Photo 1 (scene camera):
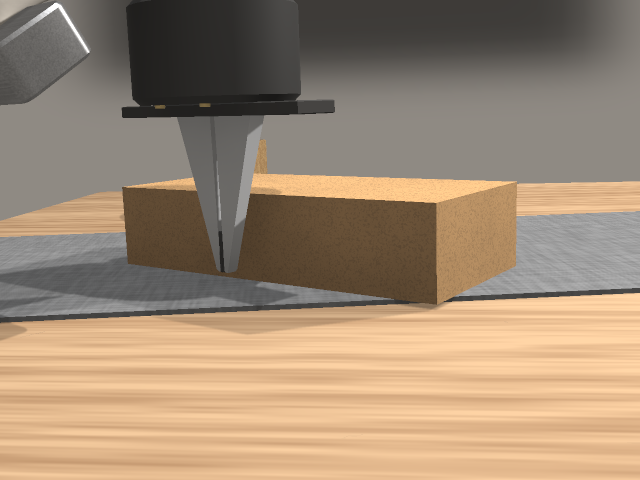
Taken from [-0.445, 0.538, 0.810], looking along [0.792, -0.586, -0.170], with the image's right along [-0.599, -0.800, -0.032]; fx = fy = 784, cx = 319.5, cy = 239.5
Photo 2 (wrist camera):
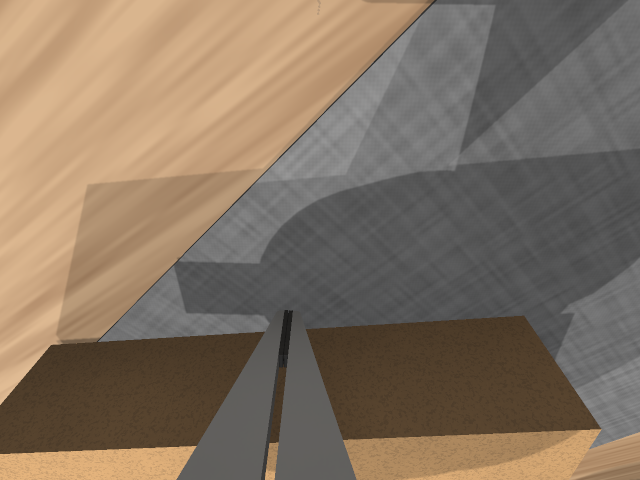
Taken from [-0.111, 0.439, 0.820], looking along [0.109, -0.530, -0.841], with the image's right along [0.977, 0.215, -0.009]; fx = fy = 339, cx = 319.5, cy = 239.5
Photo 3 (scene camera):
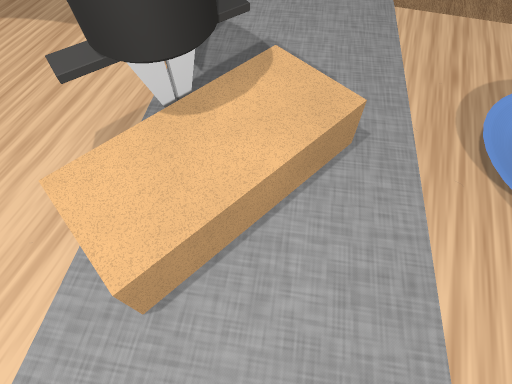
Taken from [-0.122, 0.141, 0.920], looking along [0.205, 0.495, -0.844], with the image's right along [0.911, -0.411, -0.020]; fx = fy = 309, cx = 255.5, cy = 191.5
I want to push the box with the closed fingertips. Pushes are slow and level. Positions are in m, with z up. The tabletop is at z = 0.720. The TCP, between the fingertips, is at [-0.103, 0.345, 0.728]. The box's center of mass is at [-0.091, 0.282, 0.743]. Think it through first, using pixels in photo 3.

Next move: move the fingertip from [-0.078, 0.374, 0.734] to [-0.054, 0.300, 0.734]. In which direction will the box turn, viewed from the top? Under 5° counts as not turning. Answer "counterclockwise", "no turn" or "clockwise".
Center of mass: [219, 158]
Path: [198, 88] to [256, 134]
Looking along the push, its line passes 0.041 m left of the center of mass.
Pushing on the left turns it clockwise.
Answer: clockwise
